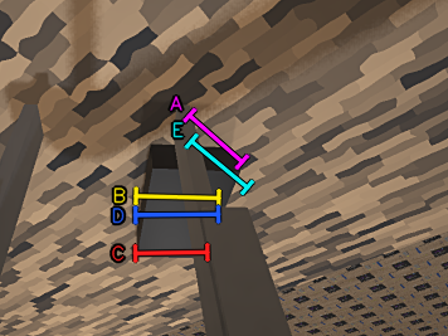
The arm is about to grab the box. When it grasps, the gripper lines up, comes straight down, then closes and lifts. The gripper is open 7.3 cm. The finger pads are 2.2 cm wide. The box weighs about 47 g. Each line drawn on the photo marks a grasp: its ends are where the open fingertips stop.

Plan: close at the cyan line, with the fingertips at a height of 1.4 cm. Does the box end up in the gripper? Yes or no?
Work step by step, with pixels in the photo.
Open fingertips: (191, 141) and (247, 187)
Way in: clear.
The fingers overlap it by 1.1 cm from their tips.
They meet a corner or a slope.
That's too steep for friction to hold.
Answer: No
